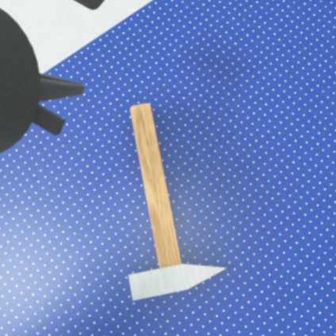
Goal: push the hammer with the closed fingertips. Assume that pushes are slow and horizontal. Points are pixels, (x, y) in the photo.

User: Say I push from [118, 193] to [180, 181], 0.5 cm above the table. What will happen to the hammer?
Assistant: It slides, and turns clockwise by about 25° (seen from above).
